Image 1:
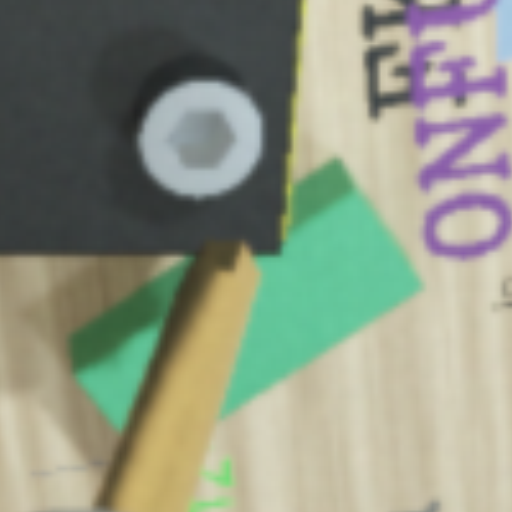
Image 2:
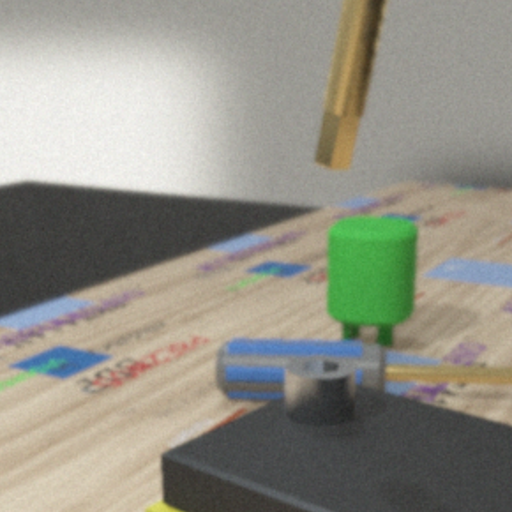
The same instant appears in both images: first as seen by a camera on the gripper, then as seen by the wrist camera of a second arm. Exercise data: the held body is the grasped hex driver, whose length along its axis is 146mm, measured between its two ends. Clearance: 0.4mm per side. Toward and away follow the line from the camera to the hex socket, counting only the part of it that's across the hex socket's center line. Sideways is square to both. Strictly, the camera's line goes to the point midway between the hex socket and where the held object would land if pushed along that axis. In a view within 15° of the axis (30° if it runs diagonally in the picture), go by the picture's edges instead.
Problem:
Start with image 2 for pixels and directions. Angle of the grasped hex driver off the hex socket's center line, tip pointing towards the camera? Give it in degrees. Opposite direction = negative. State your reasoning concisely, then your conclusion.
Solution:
If it were straight, the grasped hex driver would be seen about 83° from end-on
It's seen about 73° from end-on
Its rear end leans 83 - 73 = 10° towards the camera, so its tip points away from the camera
Final answer: -10
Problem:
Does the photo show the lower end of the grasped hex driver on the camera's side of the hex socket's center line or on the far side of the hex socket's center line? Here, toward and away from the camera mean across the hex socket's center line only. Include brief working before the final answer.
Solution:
Image 2: tip at x=332, y=164, hex socket at x=320, y=366
Image 1: tip at x=223, y=269, hex socket at x=201, y=139
Let g be the gap along the axis, d the offset away from image 2's camera, and s the offset to the right in image 2
s ≈ 1.7 mm
In image 2 it looks 37.3 mm out along the axis: 0.94 g + 0.34 d = 37.3
In image 1 it looks 13.2 mm out along the axis: 0.36 g + 0.9 d + 0.23 s = 13.2
Solving: g = 40.4 mm, d = -1.9 mm
Final answer: Camera's side
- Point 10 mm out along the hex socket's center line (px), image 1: x=212, y=169
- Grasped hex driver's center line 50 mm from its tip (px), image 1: x=151, y=479
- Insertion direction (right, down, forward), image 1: [0.00, -0.47, 0.88]
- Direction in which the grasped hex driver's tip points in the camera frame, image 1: [0.24, -0.42, 0.87]
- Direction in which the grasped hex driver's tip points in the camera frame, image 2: [-0.18, 0.85, 0.50]
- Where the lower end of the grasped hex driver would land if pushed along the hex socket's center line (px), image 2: x=329, y=369
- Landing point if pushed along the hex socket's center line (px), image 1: x=180, y=134
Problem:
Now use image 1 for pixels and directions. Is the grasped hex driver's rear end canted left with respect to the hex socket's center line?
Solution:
Yes
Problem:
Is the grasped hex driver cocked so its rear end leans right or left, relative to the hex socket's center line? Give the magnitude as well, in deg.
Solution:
Left, 13 degrees
